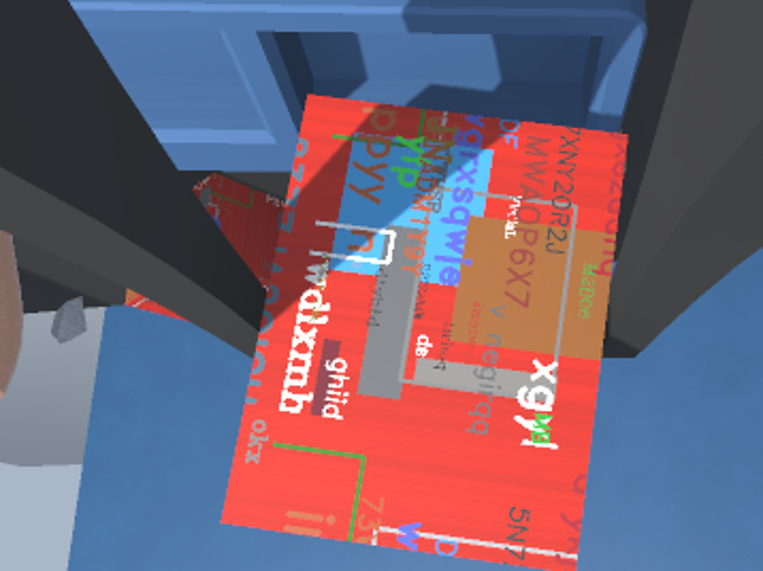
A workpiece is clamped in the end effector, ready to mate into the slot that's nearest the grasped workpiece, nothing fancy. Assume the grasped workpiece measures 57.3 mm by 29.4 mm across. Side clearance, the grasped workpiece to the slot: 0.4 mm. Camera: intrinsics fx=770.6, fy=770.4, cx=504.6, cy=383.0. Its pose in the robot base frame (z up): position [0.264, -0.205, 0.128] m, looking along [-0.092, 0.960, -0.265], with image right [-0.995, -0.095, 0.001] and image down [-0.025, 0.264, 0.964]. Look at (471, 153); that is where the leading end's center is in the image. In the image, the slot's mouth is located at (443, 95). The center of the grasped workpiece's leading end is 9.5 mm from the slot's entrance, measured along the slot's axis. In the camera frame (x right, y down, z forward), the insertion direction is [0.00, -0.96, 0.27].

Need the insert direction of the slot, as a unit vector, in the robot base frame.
[0.00, 0.00, -1.00]

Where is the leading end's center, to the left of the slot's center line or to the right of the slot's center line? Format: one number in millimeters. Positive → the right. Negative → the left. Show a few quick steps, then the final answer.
Leading end at (471, 153), slot at (443, 95)
Gap along the axis ≈ 9.5 mm
Pushed straight in, it lands at (471, 110)
Its miss has a component of 28.8 px to the right
Scale that way ≈ 5.12 px/mm
Offset = 28.8 / 5.12 = 5.6 mm
Answer: 5.6

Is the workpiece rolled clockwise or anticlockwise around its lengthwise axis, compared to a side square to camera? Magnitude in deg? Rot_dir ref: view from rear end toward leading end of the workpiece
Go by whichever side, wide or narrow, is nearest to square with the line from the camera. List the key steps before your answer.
Across its leading end, its midline runs from (326, 134) to (616, 171)
Square to the camera, that would run from (323, 125) to (613, 179)
So it's rolled about 7° anticlockwise
Answer: Anticlockwise, 7 deg

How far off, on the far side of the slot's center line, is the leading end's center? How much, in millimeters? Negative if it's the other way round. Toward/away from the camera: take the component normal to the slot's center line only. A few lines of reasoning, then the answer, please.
Leading end at (471, 153), slot at (443, 95)
Gap along the axis ≈ 9.5 mm
Pushed straight in, it lands at (471, 110)
Its miss has a component of 13.9 px further from the camera
Scale that way ≈ 3.14 px/mm
Offset = 13.9 / 3.14 = 4.4 mm
Answer: 4.4

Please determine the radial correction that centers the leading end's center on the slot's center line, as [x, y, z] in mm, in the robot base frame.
[5.7, -4.3, 0.0]

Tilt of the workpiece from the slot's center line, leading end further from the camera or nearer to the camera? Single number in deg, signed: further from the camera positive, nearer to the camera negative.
-6

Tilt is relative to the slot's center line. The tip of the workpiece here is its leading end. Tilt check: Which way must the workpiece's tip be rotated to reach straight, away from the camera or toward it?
The tip must be rotated 6° away from the camera.

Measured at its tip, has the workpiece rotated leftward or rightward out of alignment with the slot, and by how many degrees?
Rightward, 8°

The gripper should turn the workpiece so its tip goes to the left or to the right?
So the tip goes to the left.

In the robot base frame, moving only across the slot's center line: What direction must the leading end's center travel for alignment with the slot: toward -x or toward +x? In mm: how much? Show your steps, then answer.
Move to the right ≈ -5.6 mm, along [-1.00, -0.02, 0.00]
Move further from the camera ≈ -4.4 mm, along [-0.02, 1.00, 0.00]
x: -5.6 × -1.0 + -4.4 × -0.02 = 5.7 mm
Answer: +x, 5.7 mm

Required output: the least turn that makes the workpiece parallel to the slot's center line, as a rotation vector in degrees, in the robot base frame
[6, -7, 0]

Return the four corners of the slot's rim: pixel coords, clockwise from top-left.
(270, 39), (604, 43), (583, 141), (309, 138)

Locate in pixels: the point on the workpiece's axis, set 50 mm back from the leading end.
(431, 403)

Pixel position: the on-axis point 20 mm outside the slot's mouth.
(440, 188)

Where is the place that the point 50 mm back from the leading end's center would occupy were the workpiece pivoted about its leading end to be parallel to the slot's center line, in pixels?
(467, 401)

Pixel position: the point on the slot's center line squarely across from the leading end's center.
(441, 139)
